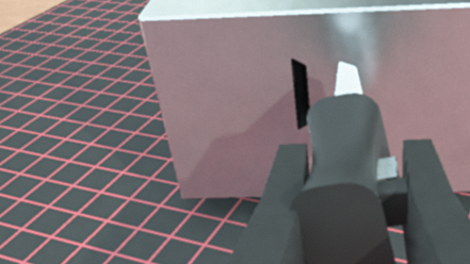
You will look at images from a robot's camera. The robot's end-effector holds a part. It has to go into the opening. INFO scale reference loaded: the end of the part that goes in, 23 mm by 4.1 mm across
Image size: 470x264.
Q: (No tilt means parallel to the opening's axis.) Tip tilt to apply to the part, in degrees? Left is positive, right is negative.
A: +2°
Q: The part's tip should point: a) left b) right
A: a
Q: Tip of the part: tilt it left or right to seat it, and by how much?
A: Left by 2°
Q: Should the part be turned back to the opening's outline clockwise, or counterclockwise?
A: clockwise
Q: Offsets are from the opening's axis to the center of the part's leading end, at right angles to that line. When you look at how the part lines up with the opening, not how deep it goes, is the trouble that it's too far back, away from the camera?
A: No
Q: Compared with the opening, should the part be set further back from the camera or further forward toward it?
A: Further back
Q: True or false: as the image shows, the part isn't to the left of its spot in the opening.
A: True
